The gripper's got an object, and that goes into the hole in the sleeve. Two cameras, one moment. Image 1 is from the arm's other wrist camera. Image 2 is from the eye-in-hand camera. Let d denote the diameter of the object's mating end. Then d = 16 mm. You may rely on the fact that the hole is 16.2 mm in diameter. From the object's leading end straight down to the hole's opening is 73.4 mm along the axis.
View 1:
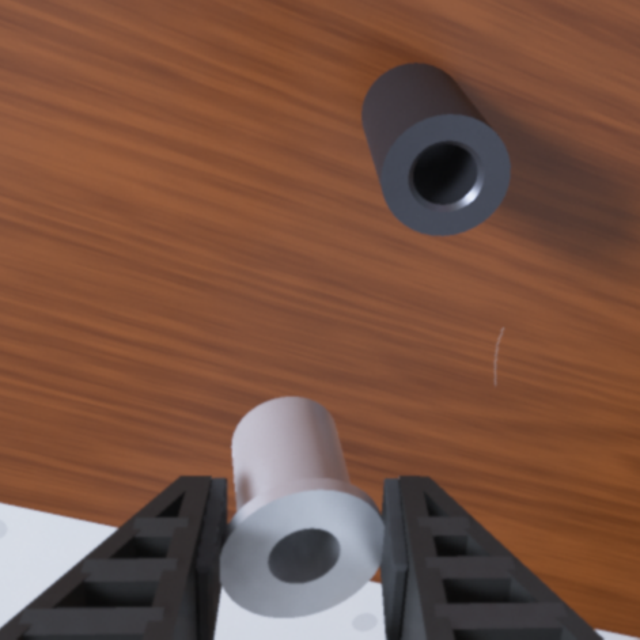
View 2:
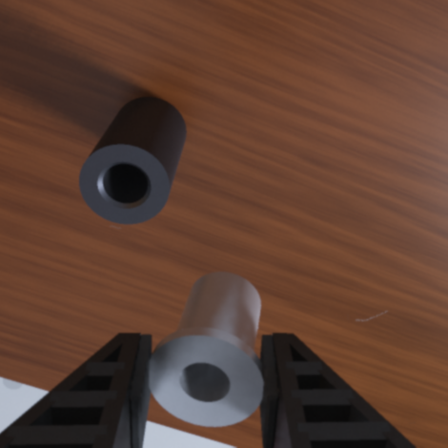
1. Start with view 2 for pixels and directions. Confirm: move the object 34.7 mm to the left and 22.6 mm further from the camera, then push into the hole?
No. Tilt the object's tail end 7° to the right, pivoting on its leading end. Then make that move, and guide it straight in.
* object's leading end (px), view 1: (284, 439)
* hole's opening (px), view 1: (446, 177)
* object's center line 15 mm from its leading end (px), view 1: (297, 516)
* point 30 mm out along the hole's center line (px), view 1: (475, 232)
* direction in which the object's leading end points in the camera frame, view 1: [-0.23, -0.36, 0.90]
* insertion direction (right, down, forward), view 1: [-0.12, -0.36, 0.93]
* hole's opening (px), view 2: (124, 185)
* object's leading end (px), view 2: (224, 302)
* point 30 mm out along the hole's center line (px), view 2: (101, 233)
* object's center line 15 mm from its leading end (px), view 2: (211, 355)
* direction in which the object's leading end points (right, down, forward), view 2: [0.11, -0.34, 0.93]
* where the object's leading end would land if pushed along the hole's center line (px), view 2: (235, 156)
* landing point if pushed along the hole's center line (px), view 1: (284, 227)
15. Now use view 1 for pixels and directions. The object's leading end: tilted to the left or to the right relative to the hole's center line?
left
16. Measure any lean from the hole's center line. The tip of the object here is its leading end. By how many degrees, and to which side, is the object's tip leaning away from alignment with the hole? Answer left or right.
6 degrees, left
